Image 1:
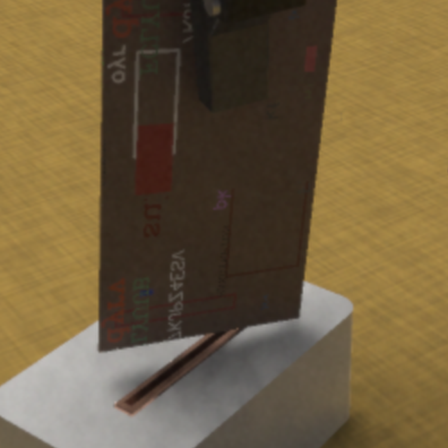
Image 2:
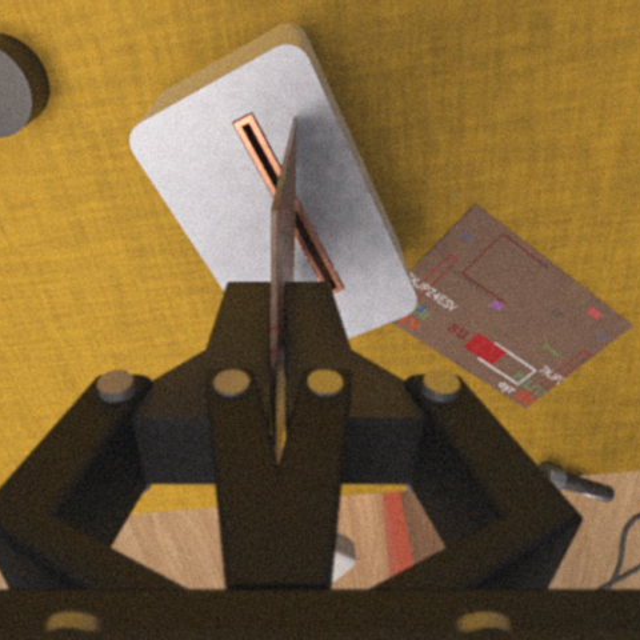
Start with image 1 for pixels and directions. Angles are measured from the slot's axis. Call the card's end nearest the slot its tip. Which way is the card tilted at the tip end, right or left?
Left

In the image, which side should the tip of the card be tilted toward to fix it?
Right

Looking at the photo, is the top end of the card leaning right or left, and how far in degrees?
Right, 6°

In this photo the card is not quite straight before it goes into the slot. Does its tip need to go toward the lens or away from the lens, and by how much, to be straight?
Away from the lens, 4°

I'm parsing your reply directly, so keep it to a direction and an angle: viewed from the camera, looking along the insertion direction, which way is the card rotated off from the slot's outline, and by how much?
clockwise 27°

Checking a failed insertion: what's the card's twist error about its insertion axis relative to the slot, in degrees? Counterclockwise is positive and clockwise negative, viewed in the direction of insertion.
-27°
